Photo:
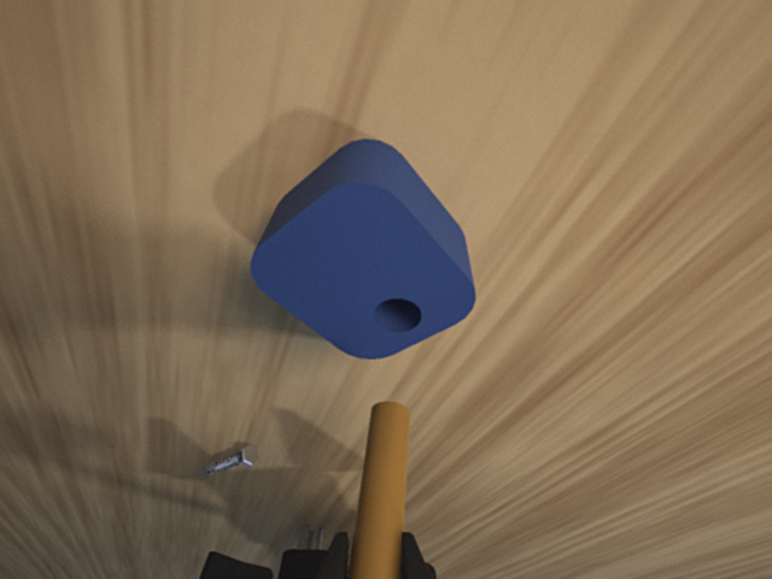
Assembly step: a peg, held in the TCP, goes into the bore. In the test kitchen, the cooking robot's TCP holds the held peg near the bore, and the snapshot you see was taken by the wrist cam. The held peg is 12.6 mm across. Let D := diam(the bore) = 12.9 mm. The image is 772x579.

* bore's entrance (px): [397, 316]
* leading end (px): [390, 411]
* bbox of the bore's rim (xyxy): [373, 298, 421, 332]
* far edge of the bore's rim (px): [396, 332]
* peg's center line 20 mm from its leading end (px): [384, 476]
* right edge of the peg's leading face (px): [410, 413]
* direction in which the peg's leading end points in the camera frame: [0.10, -0.68, 0.72]
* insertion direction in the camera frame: [0.04, -0.66, 0.75]
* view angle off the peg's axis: 61 degrees
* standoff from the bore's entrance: 5.6 mm
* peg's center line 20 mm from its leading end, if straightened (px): [388, 475]
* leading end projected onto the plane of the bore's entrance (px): [391, 396]
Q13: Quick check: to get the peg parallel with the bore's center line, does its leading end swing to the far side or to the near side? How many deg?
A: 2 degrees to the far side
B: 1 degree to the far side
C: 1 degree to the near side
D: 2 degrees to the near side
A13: A
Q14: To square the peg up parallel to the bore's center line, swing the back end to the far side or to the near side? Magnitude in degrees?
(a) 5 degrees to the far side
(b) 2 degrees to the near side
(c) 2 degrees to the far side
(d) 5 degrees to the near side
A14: b
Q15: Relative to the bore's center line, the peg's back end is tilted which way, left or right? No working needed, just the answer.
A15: left
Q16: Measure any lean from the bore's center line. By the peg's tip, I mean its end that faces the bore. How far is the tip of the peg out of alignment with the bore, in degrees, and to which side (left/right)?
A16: 3 degrees, right
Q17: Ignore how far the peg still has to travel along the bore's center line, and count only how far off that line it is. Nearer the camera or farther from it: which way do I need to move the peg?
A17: Nearer the camera.
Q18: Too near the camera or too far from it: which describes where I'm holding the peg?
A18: Too far from it.
